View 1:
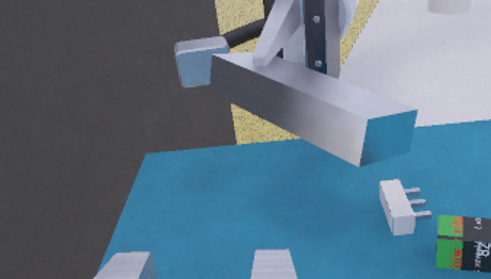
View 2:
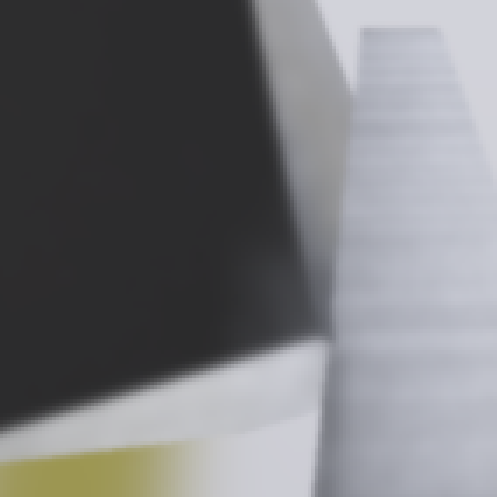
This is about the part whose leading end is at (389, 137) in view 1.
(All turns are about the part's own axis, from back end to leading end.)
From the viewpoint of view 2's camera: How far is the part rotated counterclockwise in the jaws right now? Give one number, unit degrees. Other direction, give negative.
14

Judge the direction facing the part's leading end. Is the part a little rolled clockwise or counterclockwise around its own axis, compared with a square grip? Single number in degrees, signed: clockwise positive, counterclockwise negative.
14

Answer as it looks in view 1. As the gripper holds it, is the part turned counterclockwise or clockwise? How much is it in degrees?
clockwise, 14°
